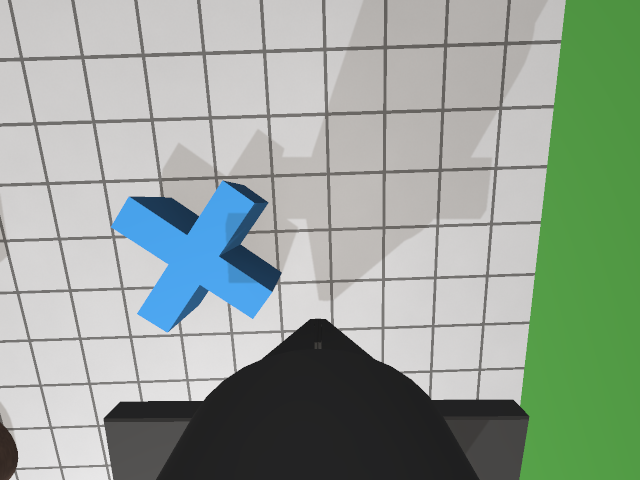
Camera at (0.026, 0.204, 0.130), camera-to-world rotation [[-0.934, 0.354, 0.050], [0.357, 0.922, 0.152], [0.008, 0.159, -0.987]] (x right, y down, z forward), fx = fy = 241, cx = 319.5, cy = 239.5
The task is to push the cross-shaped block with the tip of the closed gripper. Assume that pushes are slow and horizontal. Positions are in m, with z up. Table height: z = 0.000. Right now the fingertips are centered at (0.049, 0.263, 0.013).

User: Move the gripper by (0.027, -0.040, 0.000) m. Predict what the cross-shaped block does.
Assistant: It slides along with almost no turn.
